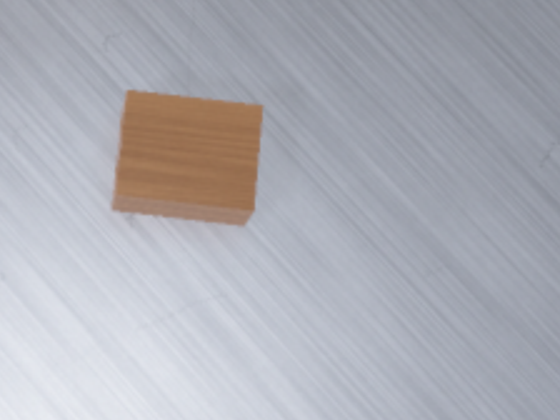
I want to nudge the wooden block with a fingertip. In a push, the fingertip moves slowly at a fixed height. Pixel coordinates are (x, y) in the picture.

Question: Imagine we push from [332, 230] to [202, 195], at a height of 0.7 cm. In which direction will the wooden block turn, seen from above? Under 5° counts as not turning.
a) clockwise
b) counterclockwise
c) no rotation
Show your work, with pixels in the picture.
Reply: In the picture, it goes mostly left.
The center of mass is at [186, 158].
The push's line passes below the center of mass.
Pushing left, below the center of mass, turns it clockwise.
Answer: a
